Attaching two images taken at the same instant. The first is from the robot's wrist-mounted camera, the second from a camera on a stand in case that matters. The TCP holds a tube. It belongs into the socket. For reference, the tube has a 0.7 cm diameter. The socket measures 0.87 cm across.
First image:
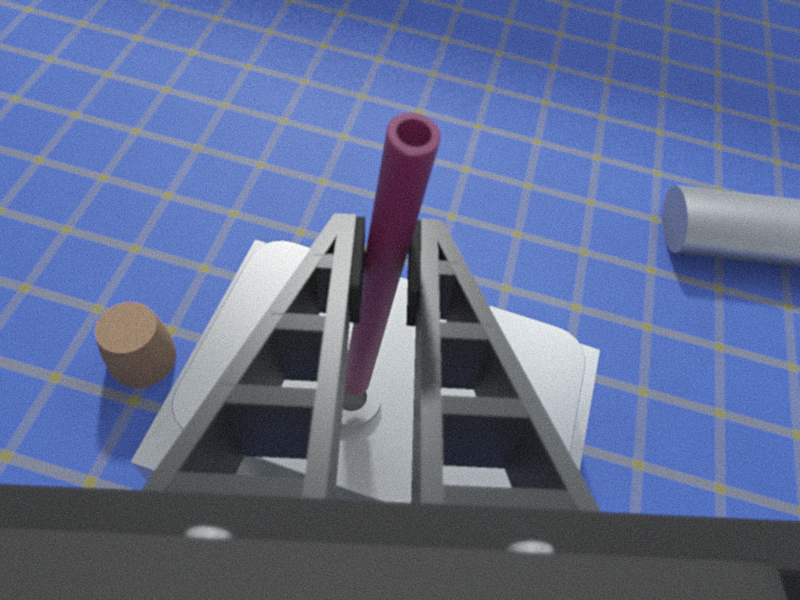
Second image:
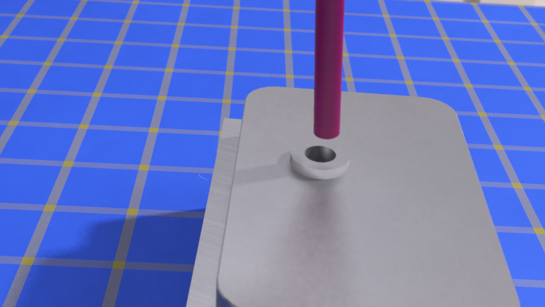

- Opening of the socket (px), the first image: x=351, y=396
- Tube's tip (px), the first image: x=356, y=382
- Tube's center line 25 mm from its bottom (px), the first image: x=364, y=346
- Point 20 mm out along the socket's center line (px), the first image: x=353, y=363
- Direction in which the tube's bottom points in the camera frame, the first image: [-0.14, 0.44, 0.89]
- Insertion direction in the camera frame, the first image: [-0.09, 0.52, 0.85]
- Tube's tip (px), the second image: x=326, y=131
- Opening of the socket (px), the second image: x=320, y=153
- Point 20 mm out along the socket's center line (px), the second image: x=327, y=88
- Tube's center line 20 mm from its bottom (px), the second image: x=328, y=66
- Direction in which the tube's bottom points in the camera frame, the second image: [0.02, 0.82, 0.57]
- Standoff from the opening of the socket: 7.5 mm
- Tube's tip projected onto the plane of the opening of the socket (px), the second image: x=324, y=155
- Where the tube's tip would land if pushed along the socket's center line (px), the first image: x=355, y=393
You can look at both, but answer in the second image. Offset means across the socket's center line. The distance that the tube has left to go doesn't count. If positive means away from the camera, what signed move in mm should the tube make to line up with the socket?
+0.7 mm
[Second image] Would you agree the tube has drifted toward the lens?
Yes
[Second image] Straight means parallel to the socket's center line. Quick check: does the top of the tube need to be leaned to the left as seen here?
No.
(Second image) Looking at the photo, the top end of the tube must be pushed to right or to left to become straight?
right
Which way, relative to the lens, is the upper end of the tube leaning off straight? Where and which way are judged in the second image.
Toward the lens
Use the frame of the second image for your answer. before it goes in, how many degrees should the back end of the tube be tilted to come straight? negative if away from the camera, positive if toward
-4°
